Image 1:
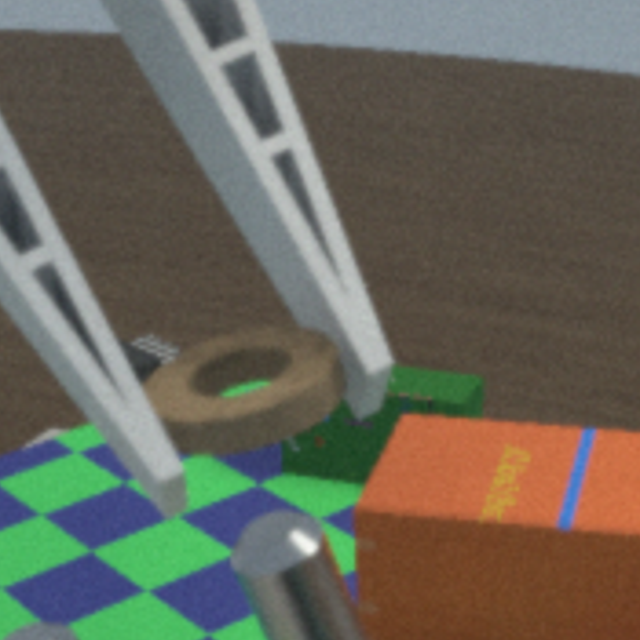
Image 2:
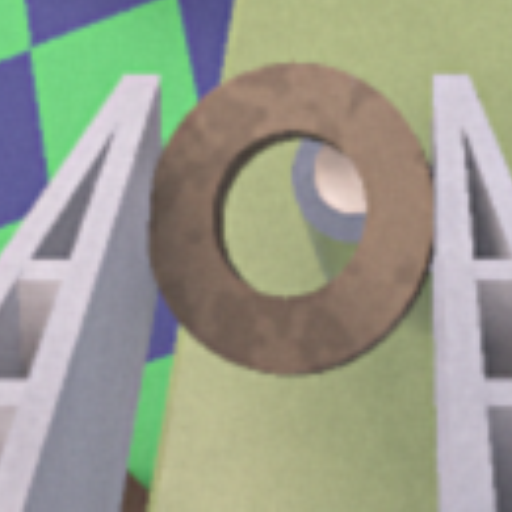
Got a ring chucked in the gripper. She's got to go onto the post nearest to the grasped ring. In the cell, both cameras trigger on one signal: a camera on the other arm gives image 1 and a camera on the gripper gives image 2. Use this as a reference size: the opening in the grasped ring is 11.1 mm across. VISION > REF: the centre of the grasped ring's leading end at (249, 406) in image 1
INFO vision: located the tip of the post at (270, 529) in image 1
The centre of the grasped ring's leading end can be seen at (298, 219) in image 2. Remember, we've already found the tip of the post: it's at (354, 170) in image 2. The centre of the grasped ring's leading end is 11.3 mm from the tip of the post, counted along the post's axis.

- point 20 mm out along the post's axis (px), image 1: (201, 368)
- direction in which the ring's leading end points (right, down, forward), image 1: [0.16, 0.81, 0.56]
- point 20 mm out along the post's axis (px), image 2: (348, 125)
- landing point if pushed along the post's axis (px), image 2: (305, 237)
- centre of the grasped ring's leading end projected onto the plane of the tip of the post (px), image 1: (285, 493)
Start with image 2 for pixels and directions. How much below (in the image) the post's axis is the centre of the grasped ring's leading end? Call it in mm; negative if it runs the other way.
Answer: +5.1
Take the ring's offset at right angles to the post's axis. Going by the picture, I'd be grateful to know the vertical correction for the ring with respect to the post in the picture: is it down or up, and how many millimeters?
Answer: Up, 5.1 mm
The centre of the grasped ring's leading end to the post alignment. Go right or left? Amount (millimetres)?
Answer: right, 3.9 mm
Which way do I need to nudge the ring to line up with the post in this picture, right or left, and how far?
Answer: Right, 3.9 mm
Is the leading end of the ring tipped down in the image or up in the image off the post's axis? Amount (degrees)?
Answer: 0°
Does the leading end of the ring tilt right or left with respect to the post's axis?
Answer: right
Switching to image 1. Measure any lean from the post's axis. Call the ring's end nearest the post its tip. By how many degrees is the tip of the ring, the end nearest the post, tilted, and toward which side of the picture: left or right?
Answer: 6° to the left
